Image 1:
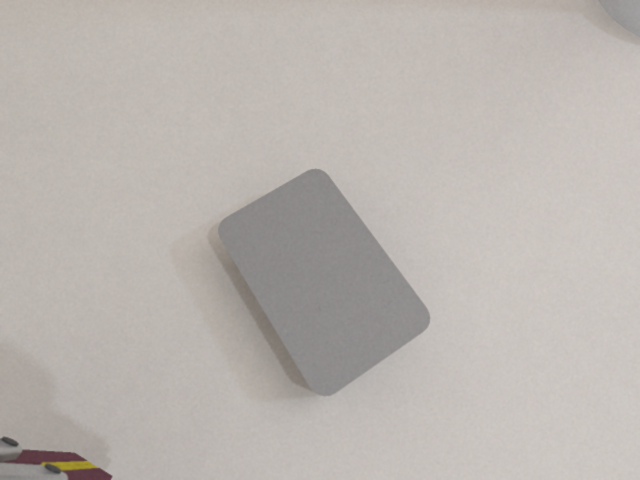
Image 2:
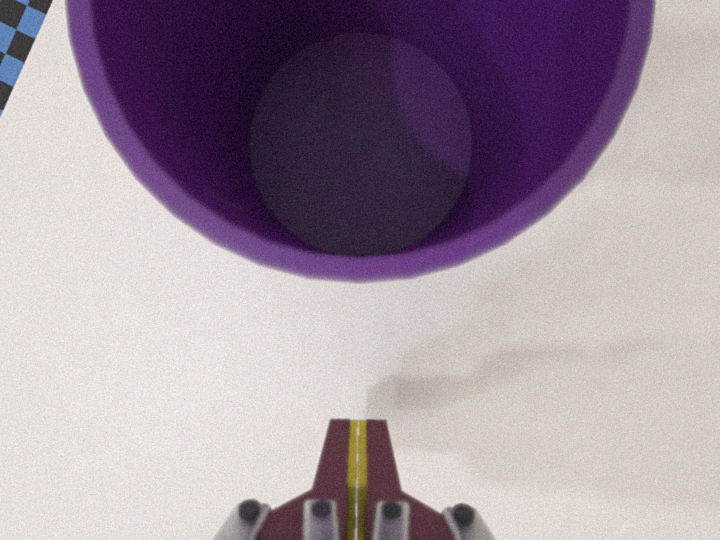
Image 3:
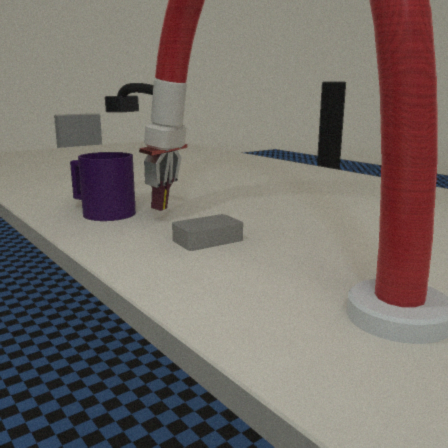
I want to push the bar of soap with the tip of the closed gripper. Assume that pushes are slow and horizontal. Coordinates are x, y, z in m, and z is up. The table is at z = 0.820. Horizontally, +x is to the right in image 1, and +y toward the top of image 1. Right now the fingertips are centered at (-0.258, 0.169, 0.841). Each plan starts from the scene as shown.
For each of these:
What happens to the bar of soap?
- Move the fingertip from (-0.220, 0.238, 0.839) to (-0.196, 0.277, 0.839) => It slides, and turns clockwise by about 35° (seen from above).
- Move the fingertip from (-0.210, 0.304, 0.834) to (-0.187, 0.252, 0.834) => It slides, and turns counterclockwise by about 15° (seen from above).
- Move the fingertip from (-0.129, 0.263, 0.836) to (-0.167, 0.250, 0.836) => It slides along with almost no turn.
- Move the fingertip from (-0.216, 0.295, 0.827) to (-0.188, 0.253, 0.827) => It slides, and turns counterclockwise by about 15° (seen from above).
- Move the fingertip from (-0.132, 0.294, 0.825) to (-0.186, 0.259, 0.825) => It slides, and turns counterclockwise by about 40° (seen from above).
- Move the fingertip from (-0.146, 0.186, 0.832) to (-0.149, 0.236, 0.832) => It slides, and turns counterclockwise by about 25° (seen from above).
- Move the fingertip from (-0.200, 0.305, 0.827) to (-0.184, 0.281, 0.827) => It slides along with almost no turn.
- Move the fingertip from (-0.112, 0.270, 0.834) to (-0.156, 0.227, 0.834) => It slides, and turns clockwise by about 35° (seen from above).
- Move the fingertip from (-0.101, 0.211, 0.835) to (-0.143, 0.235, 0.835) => It slides along with almost no turn.
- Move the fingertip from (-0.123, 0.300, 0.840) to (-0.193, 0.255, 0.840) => It slides, and turns counterclockwise by about 45° (seen from above).
